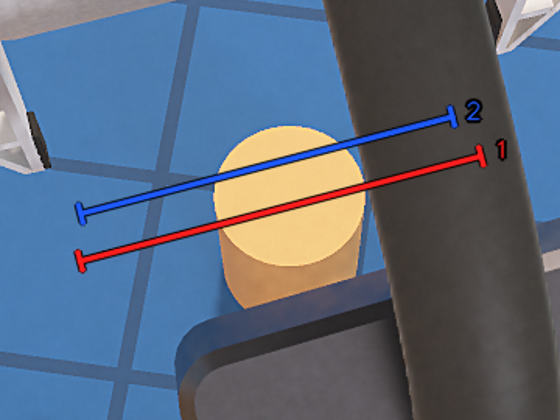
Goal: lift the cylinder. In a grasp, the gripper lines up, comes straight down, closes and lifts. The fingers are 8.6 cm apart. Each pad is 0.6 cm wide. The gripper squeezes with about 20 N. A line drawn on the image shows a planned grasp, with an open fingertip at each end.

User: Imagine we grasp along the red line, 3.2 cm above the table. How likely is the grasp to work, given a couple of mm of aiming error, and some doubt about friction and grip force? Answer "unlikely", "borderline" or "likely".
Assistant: likely
